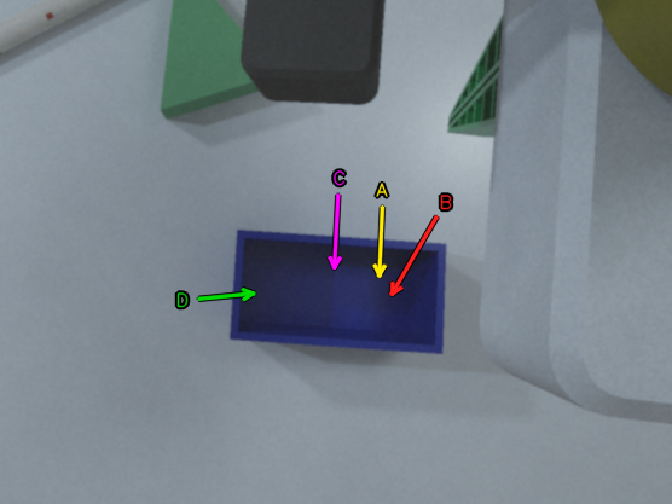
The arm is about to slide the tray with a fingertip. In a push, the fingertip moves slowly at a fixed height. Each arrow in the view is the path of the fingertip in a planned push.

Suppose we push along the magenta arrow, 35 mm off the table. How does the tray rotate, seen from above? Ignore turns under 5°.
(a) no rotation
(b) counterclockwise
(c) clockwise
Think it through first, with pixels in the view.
The push goes from [338, 195] to [334, 267].
In the view, it goes mostly down.
The center of mass is at [330, 287].
The push's line passes through the center of mass.
Pushing down, through the center of mass, slides it with almost no turn.
Answer: a
